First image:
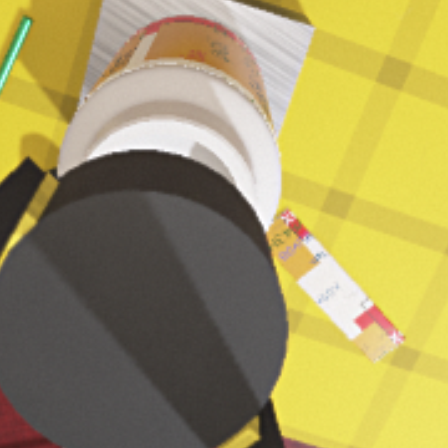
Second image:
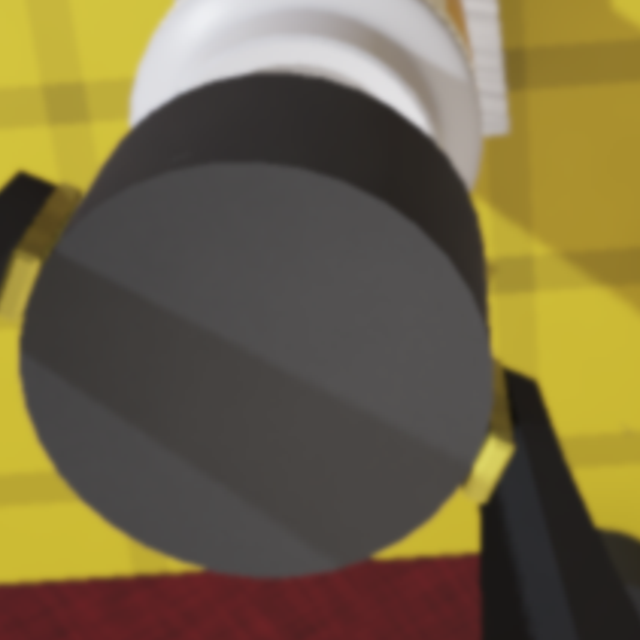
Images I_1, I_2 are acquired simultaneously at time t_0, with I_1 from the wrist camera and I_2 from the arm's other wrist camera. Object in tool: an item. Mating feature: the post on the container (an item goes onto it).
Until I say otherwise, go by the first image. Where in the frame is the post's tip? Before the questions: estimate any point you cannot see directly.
(164, 209)
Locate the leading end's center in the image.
(145, 275)
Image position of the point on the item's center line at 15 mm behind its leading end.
(140, 312)
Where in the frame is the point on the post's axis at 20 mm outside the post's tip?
(156, 247)
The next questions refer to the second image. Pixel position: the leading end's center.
(283, 266)
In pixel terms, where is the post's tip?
(297, 182)
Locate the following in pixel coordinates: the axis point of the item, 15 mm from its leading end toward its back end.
(267, 337)
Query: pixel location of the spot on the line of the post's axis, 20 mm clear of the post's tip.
(284, 243)
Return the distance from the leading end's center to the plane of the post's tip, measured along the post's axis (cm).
2.98
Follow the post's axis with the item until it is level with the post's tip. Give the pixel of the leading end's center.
(303, 171)
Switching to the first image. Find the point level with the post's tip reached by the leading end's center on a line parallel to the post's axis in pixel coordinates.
(157, 214)
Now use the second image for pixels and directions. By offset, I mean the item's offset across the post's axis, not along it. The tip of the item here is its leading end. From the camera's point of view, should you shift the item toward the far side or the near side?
The far side
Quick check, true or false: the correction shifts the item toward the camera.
False
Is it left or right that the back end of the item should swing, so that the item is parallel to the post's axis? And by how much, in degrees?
0.7° right
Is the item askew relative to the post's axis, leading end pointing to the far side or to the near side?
near side
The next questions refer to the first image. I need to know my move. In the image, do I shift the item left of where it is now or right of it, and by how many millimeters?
Right of it, 1.0 mm
